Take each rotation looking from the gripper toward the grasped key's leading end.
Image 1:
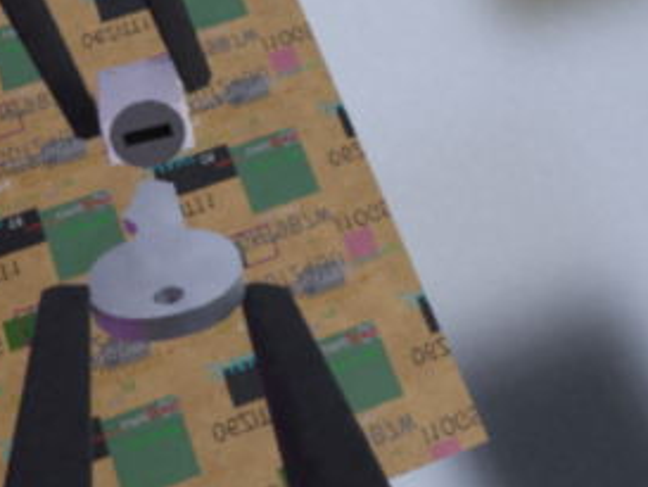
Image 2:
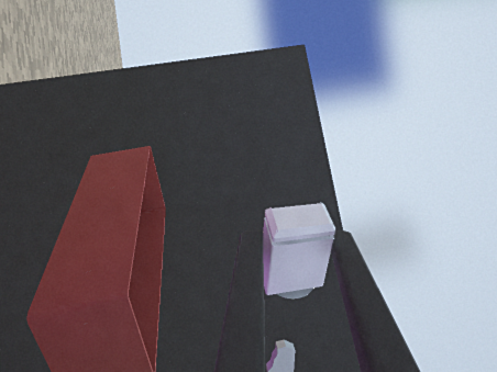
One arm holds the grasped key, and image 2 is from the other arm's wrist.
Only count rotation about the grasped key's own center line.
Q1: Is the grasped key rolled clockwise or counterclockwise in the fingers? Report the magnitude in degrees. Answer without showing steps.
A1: Counterclockwise, 12.6°
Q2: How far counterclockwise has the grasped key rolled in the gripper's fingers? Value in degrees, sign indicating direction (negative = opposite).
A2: 12.6
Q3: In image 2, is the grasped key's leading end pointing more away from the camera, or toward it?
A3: Toward
